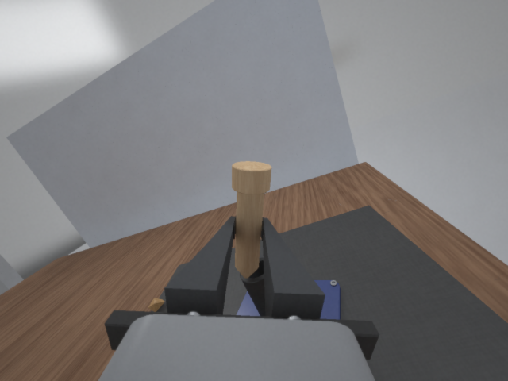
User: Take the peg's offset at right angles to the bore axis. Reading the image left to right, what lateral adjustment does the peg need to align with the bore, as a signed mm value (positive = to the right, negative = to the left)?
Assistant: +10.7 mm
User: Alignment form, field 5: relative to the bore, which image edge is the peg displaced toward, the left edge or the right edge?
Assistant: Left edge
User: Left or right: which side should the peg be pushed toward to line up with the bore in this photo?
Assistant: right
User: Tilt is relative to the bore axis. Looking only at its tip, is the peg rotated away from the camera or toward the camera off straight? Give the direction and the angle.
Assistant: Away from the camera, 10°
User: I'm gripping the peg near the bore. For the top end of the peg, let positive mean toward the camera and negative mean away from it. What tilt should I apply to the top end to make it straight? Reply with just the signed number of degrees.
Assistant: -10
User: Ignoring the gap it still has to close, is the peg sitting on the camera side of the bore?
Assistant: Yes
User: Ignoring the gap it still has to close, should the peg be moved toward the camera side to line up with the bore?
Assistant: No
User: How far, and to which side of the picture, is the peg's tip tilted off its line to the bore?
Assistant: 23° to the left
